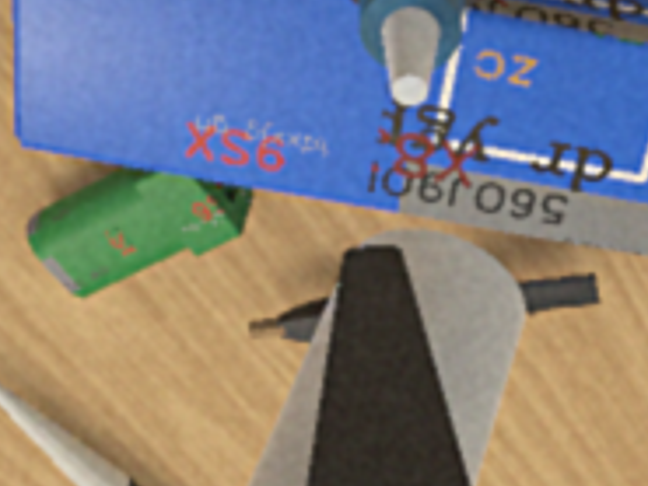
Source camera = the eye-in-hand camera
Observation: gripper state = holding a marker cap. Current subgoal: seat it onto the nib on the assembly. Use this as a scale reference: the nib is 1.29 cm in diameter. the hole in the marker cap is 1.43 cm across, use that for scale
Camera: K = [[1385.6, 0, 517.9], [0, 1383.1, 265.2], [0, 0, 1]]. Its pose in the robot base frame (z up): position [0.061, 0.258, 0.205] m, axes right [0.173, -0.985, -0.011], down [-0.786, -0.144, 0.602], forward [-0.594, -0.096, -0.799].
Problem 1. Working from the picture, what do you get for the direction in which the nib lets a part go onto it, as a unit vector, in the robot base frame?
[0.10, 0.07, -0.99]
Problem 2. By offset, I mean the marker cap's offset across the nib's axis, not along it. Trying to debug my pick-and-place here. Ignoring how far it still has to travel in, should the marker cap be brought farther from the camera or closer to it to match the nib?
Closer
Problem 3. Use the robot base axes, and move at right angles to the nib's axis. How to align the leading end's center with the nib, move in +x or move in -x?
+x
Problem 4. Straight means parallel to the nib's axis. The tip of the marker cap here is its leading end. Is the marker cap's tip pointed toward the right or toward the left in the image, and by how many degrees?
Toward the right, 15°
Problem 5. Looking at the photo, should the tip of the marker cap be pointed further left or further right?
It should be pointed further left.
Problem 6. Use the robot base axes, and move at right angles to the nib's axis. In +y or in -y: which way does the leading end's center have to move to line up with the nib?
+y
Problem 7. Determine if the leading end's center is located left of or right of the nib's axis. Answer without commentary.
Right
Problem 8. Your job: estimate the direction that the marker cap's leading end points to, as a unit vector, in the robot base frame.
[0.16, -0.18, -0.97]
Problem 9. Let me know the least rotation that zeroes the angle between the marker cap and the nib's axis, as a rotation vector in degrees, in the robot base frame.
[15, 3, 2]
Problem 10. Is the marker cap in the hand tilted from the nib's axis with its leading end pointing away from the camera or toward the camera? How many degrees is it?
Toward, 2°
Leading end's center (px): [434, 296]
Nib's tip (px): [409, 90]
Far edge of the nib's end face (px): [409, 105]
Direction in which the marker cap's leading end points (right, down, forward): [0.22, -0.69, 0.70]
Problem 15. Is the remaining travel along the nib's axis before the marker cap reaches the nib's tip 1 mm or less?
No
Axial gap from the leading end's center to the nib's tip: 28.1 mm
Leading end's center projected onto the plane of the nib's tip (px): [434, 114]
